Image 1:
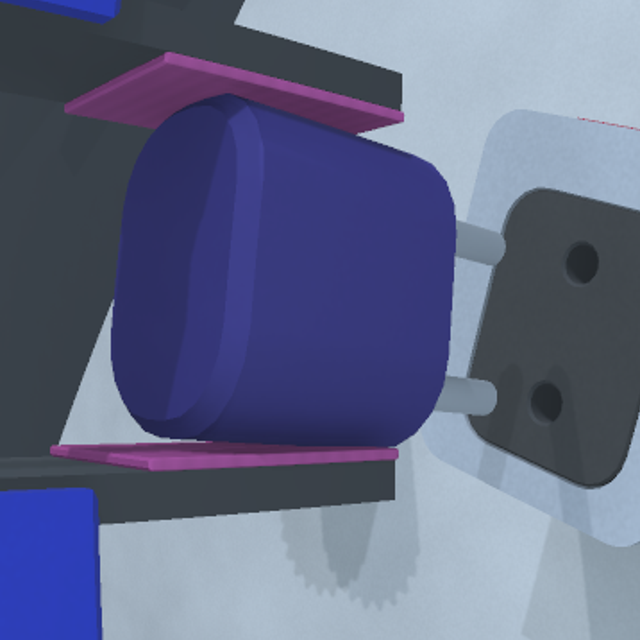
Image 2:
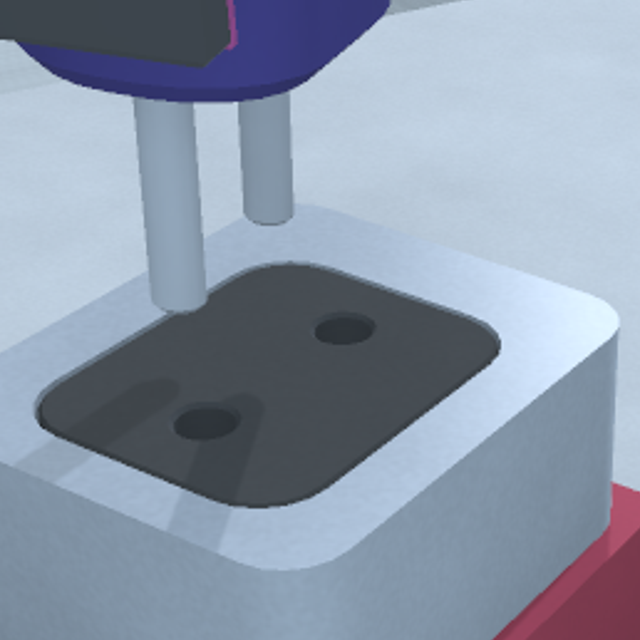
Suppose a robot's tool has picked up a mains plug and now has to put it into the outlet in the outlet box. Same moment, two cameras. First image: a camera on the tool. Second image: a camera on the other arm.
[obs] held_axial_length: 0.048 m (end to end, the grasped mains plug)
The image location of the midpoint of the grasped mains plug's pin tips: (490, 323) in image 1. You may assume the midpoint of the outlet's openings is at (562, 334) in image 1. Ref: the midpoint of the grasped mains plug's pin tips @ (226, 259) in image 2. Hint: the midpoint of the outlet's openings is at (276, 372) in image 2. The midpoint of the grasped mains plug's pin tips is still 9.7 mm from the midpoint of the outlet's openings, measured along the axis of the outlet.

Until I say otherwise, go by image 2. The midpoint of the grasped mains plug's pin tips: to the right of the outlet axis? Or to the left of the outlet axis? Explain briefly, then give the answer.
Tip at (226, 259), outlet at (276, 372)
Gap along the axis ≈ 9.7 mm
Pushed straight in, it lands at (238, 359)
Its miss has a component of 37.2 px left
Scale that way ≈ 11.58 px/mm
Offset = 37.2 / 11.58 = 3.2 mm
Final answer: left
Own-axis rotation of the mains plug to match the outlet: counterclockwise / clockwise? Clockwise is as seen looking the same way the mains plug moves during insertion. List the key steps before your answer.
Across its tip, its midline runs from (203, 255) to (250, 263)
Matched to the outlet, that would run from (207, 252) to (246, 266)
So it's rolled about 17° counterclockwise
Final answer: clockwise
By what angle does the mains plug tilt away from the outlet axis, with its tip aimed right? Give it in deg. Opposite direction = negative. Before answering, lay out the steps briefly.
Tip at (226, 259)
10 mm back along its center line: (219, 145)
If it were straight, that would be at (213, 147)
The difference has a component of 5.9 px right
At about 12.58 px/mm, that's 5.9 / 12.58 = 0.5 mm
Its back end leans asin(0.5 / 10) = 3° that way, so its tip points left
Final answer: -3
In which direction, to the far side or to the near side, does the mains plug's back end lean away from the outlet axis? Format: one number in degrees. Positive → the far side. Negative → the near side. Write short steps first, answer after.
Tip at (226, 259)
10 mm back along its center line: (219, 145)
If it were straight, that would be at (213, 147)
The difference has a component of 2.8 px to the far side
At about 5.19 px/mm, that's 2.8 / 5.19 = 0.5 mm
Its back end leans asin(0.5 / 10) = 3° that way, so its tip points to the near side
Final answer: 3
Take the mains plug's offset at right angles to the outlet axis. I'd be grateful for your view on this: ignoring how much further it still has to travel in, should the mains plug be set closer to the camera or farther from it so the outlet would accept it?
closer
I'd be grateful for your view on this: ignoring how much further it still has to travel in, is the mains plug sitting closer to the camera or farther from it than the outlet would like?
farther
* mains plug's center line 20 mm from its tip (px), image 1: (376, 300)
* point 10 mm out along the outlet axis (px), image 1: (513, 330)
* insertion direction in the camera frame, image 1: [0.66, 0.01, 0.75]
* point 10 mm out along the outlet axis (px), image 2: (266, 269)
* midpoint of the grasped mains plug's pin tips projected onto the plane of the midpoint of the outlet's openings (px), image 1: (538, 327)
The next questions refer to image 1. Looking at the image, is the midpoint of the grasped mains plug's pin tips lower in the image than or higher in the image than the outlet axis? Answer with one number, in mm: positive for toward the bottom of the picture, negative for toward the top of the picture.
-0.6
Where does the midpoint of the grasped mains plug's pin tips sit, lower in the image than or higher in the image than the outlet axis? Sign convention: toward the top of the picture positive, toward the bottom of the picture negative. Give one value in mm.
0.6
